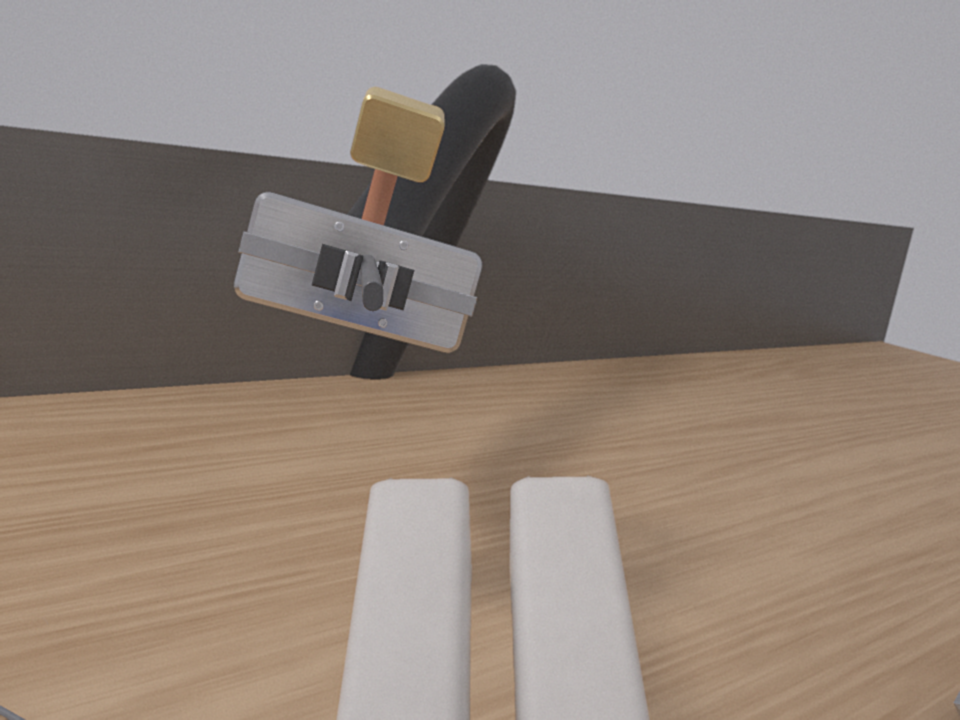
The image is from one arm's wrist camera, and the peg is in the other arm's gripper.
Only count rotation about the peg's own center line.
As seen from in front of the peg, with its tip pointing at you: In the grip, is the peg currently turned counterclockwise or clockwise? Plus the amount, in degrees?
Counterclockwise, 13°

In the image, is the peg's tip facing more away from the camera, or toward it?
Toward
